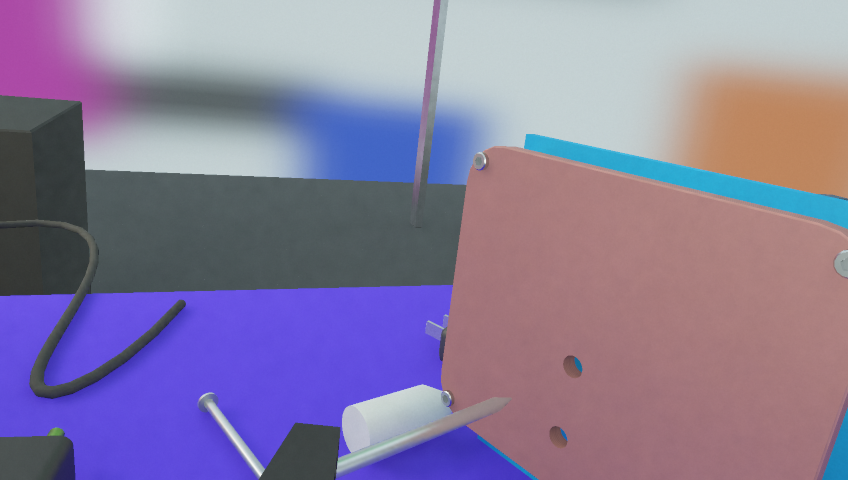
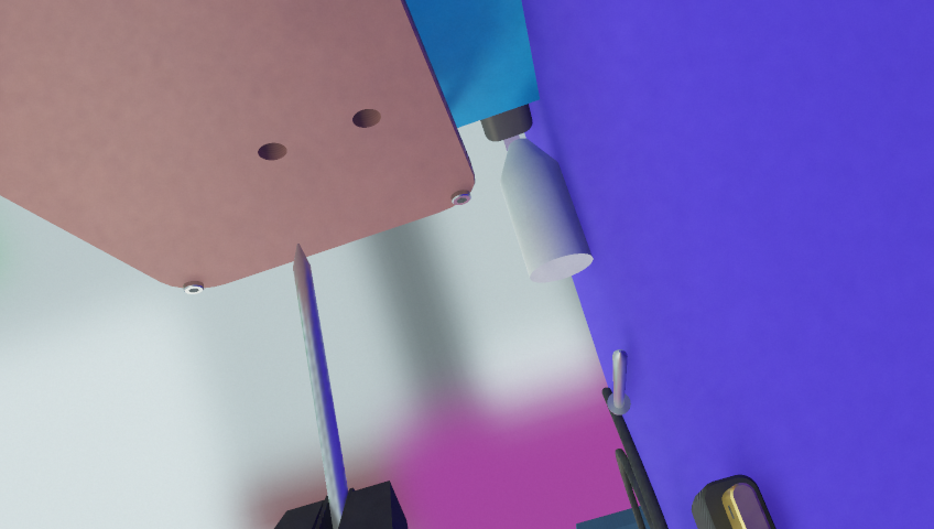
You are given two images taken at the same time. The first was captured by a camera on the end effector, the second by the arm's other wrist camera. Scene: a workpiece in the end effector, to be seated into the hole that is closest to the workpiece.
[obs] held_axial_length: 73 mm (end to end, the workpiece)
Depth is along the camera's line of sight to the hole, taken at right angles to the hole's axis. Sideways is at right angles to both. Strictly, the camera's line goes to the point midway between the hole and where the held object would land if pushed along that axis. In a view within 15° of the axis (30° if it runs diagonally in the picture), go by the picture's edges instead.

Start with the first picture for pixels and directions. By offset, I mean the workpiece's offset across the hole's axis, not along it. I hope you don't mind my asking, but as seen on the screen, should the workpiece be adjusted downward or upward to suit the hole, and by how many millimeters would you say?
Upward, 1.6 mm

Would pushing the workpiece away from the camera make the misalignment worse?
Yes

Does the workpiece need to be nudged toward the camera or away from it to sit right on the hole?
Toward it
